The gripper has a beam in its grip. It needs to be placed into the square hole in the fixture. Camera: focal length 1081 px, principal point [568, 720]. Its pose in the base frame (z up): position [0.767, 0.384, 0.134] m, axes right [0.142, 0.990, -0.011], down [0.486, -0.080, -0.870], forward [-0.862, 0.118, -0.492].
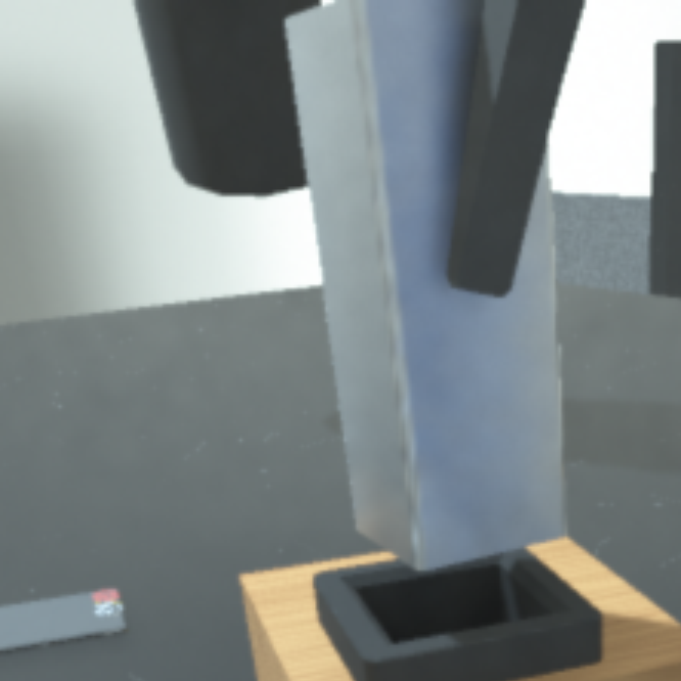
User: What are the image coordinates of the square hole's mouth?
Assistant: [451, 592]
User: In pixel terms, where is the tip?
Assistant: [460, 531]
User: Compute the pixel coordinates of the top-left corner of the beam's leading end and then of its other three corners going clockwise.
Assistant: [353, 527], [494, 498], [572, 535], [418, 572]
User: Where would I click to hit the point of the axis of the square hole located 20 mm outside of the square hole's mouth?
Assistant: [444, 488]
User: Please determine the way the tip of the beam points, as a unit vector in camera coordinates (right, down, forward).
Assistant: [0.04, 0.88, 0.47]
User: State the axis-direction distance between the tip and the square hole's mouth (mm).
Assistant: 11.6
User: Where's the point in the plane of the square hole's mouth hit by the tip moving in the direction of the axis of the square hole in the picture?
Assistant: [463, 590]
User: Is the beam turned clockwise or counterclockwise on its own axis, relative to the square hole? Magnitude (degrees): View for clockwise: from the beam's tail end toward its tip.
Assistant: 7° counterclockwise
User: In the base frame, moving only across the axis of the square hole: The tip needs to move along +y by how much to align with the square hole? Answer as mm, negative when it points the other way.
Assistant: -2.4
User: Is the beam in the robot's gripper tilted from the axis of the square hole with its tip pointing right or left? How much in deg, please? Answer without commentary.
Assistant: 2° right
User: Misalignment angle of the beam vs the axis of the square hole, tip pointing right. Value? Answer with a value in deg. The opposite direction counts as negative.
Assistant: +2
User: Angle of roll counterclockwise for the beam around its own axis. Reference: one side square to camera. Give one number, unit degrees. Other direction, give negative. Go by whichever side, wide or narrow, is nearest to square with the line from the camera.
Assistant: +24
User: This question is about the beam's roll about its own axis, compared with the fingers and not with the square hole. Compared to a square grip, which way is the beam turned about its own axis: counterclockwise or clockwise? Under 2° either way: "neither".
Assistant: neither
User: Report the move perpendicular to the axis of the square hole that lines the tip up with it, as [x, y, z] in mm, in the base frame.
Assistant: [0.7, -2.4, 0.0]
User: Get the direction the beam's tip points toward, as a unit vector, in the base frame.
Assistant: [0.03, 0.03, -1.00]
